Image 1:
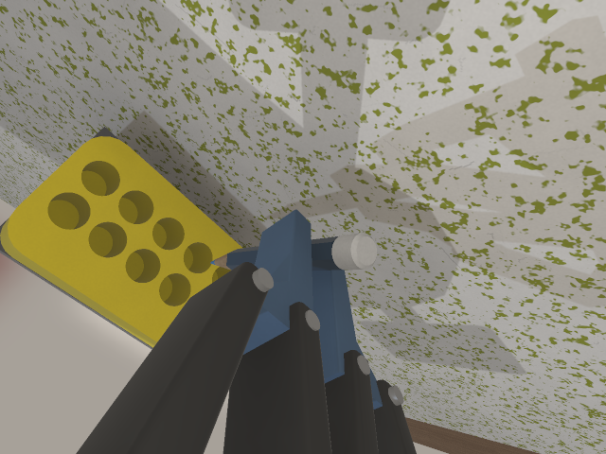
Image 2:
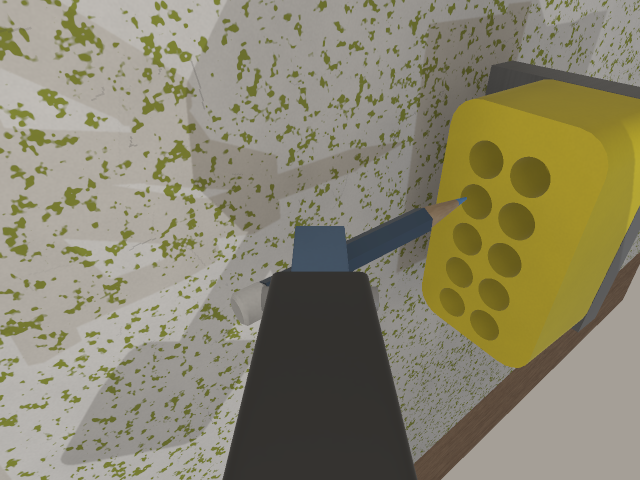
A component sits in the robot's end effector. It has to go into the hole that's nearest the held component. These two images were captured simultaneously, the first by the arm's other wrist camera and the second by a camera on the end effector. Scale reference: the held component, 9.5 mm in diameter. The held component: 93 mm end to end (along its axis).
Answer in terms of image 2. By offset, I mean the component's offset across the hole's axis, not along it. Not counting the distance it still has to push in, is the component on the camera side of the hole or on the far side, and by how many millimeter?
On the camera side, 2.6 mm.
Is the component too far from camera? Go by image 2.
No
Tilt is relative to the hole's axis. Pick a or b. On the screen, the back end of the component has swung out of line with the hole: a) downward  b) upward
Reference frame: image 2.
a
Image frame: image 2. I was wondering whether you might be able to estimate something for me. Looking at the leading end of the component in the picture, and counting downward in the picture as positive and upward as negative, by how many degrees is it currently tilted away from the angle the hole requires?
-2°
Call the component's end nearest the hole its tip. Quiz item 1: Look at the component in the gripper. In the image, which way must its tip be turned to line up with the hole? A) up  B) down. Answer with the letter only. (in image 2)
B
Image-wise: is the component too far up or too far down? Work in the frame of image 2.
Too far up
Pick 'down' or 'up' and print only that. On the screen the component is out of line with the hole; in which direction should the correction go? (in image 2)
down
